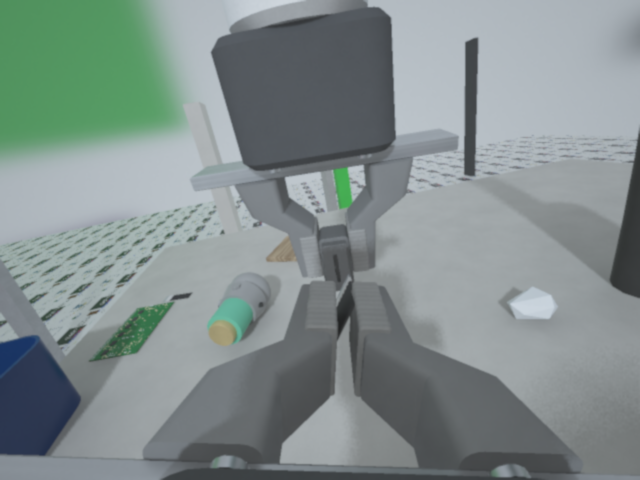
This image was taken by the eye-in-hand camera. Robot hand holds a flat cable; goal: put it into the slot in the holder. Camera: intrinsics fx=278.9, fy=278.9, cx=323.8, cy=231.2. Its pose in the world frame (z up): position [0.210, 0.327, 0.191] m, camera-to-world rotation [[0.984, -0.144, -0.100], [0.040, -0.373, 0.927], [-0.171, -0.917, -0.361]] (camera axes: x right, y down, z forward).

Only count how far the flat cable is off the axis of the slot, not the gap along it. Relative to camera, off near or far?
Far
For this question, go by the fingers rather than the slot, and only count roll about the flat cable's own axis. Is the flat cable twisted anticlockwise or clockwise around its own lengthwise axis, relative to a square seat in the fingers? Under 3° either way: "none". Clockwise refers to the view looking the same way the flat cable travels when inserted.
clockwise
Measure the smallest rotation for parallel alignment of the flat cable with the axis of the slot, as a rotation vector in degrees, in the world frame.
[16, 0, -1]
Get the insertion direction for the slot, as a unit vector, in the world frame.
[-0.03, 1.00, -0.04]
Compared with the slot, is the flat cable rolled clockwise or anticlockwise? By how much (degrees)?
34° clockwise
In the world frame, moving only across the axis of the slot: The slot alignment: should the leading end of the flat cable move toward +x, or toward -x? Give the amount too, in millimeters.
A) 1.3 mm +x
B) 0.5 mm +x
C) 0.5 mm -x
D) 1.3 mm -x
D
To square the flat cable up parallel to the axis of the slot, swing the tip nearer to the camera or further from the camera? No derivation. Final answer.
nearer
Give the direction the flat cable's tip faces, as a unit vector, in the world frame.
[-0.04, 0.95, -0.32]
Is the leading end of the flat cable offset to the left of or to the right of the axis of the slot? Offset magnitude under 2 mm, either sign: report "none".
none
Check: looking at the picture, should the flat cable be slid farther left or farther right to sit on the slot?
Farther left
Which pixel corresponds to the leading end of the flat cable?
(342, 289)
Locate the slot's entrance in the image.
(337, 269)
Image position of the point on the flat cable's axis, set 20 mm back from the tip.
(343, 304)
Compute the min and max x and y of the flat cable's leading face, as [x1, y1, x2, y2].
[334, 274, 350, 304]
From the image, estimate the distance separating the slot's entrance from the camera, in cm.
12.8 cm
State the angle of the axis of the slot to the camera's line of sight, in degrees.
27
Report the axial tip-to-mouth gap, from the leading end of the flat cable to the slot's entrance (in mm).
12.8
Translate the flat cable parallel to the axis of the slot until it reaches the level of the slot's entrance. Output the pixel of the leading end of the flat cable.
(341, 274)
